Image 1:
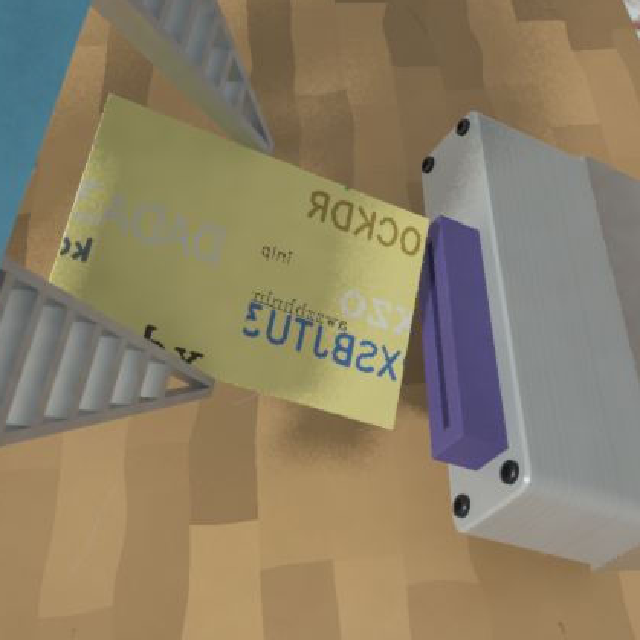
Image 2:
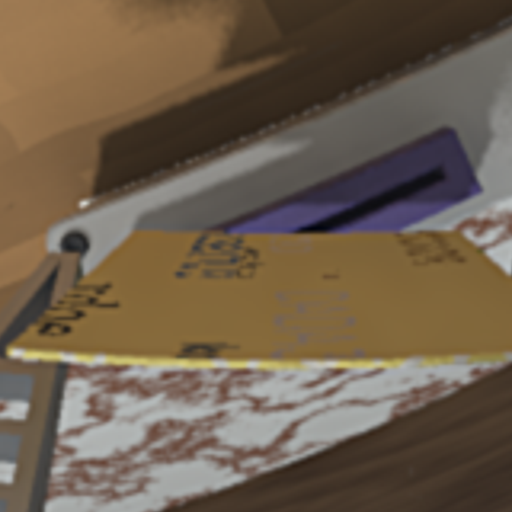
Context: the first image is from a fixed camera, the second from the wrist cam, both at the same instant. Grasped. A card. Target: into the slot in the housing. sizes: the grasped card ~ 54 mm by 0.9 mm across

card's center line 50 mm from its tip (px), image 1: [227, 257]
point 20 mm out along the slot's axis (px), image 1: [367, 304]
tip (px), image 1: [411, 320]
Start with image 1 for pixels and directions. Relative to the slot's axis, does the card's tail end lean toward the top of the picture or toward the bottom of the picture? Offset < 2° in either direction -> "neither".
neither
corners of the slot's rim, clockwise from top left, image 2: [144, 291], [440, 166], [446, 179], [150, 303]
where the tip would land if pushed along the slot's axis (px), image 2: [296, 230]
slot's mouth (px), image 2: [295, 238]
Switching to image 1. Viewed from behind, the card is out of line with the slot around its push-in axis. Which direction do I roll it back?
Counterclockwise
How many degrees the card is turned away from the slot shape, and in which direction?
24° clockwise
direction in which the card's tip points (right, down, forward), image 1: [0.84, 0.34, 0.43]
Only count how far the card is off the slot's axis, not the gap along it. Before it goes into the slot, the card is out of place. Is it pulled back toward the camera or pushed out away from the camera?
Pushed out
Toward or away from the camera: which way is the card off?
Away from the camera
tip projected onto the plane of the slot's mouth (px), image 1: [432, 327]
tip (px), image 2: [296, 235]
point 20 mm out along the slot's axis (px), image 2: [296, 256]
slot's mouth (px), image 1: [435, 327]
